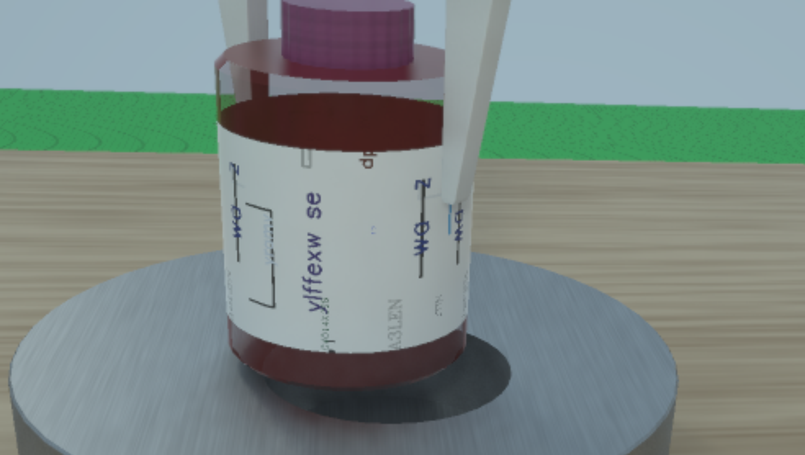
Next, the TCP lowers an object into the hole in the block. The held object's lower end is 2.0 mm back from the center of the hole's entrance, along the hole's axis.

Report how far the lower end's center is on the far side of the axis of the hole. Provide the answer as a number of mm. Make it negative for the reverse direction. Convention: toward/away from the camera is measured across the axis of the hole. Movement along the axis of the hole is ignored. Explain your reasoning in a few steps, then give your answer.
Lower end at [348, 343], hole at [388, 366]
Gap along the axis ≈ 2.0 mm
Pushed straight in, it lands at [349, 350]
Its miss has a component of 15.6 px away from the camera
Scale that way ≈ 1.65 px/mm
Offset = 15.6 / 1.65 = 9.5 mm
=> 9.5
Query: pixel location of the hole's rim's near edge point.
[390, 423]
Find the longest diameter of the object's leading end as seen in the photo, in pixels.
220 px
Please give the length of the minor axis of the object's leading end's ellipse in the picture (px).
88 px
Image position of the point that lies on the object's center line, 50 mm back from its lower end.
[348, 147]
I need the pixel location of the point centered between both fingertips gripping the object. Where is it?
[350, 173]
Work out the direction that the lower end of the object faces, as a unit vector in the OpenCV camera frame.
[-0.06, 0.90, 0.43]
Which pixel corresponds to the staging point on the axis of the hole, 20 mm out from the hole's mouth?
[389, 290]
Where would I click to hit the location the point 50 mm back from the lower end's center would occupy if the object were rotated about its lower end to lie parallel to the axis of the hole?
[348, 147]
